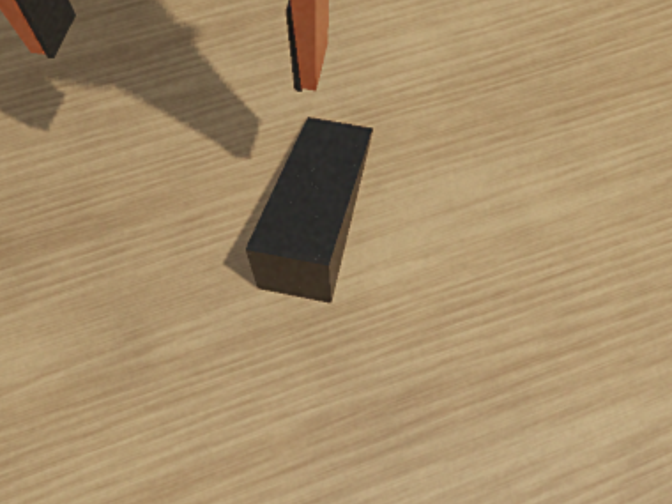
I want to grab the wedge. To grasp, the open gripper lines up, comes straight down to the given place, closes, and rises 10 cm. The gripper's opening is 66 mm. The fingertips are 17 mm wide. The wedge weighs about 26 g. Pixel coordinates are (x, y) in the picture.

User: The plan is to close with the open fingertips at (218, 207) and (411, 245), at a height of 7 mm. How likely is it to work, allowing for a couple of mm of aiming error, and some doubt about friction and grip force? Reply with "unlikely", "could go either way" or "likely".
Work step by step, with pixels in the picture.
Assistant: Way in: clear.
The fingers overlap it by 17 mm from their tips.
Width at the pads: 24 mm
Once gripped, the pads press on it head-on.
Weight: about 26 g
Center of mass: (311, 214), 3 mm horizontally from the middle of where it's gripped
The pads can hold that.
Answer: likely
